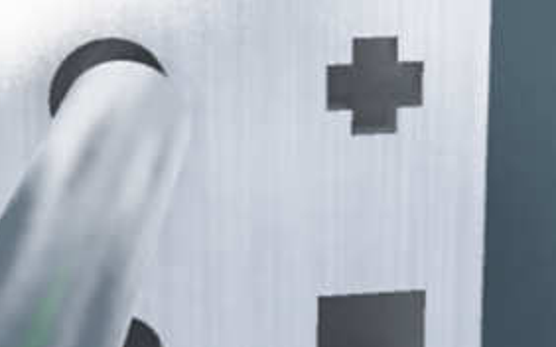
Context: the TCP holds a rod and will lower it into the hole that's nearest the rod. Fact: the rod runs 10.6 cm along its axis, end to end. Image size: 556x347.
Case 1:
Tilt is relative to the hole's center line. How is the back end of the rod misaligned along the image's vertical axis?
Tilted down

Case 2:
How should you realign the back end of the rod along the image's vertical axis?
Tilt it up

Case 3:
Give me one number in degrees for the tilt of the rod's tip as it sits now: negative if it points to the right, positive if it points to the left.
-18°

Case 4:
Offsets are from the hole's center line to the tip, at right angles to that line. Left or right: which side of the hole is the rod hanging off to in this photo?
right

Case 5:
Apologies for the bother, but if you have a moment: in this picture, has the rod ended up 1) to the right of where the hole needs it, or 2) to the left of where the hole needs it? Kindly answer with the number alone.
1

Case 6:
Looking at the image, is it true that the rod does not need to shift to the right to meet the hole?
Yes
